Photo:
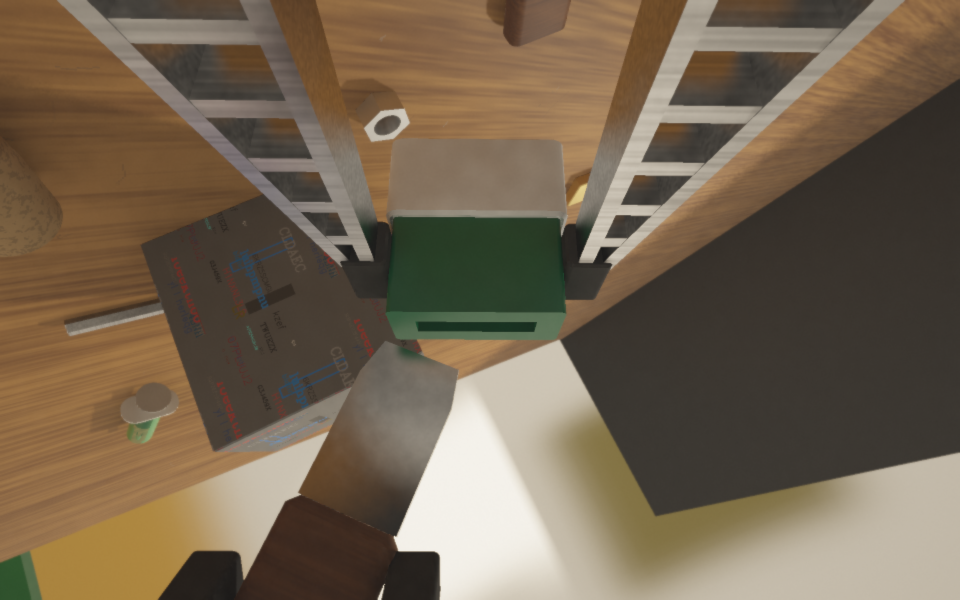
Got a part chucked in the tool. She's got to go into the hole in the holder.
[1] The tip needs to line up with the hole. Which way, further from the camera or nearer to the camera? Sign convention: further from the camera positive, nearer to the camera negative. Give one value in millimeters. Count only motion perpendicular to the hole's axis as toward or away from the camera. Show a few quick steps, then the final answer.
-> Tip at (421, 355), hole at (476, 326)
Gap along the axis ≈ 4.6 mm
Pushed straight in, it lands at (422, 335)
Its miss has a component of 9.9 px further from the camera
Scale that way ≈ 1.6 px/mm
Offset = 9.9 / 1.6 = 6.2 mm
Answer: -6.2
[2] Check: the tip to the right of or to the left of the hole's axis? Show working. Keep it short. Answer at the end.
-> Tip at (421, 355), hole at (476, 326)
Gap along the axis ≈ 4.6 mm
Pushed straight in, it lands at (422, 335)
Its miss has a component of 53.0 px to the left
Scale that way ≈ 4.74 px/mm
Offset = 53.0 / 4.74 = 11.2 mm
Answer: Left
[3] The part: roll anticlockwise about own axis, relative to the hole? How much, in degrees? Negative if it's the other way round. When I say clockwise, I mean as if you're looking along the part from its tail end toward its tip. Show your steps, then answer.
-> Across its tip, its midline runs from (385, 341) to (458, 370)
Matched to the hole, that would run from (385, 341) to (458, 370)
So it's rolled about 0°
Answer: 0
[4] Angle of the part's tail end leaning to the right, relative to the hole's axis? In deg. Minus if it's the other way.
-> -22
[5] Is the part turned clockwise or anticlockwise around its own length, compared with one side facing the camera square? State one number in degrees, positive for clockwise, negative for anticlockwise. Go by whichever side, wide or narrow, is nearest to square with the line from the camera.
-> -12
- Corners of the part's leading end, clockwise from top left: (385, 340), (458, 369), (458, 371), (386, 342)
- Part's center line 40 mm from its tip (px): (331, 548)
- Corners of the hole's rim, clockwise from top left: (415, 321), (537, 322), (534, 332), (418, 331)
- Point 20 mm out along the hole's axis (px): (475, 424)
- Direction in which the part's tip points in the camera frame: [0.37, -0.85, 0.38]
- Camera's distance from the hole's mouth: 10.9 cm
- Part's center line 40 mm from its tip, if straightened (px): (411, 565)
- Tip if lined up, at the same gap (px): (476, 347)
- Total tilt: 22°
